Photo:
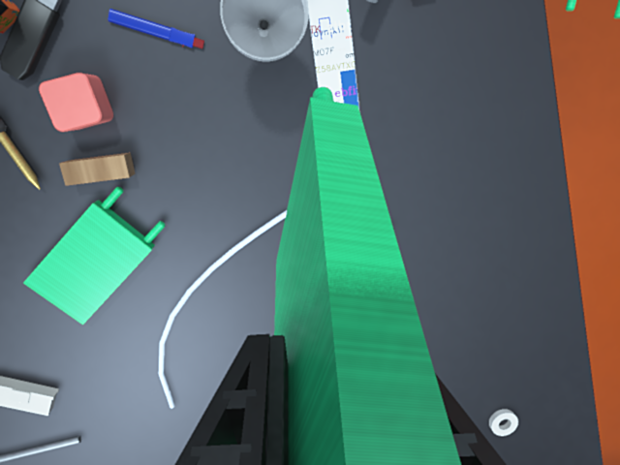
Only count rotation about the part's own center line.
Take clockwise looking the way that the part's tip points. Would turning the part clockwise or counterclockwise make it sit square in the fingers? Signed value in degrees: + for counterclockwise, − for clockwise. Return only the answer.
13

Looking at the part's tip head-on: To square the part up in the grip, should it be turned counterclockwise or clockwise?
Clockwise

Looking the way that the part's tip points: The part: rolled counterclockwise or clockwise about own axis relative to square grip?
Clockwise

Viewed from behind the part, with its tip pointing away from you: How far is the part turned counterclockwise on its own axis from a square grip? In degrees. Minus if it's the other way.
-13
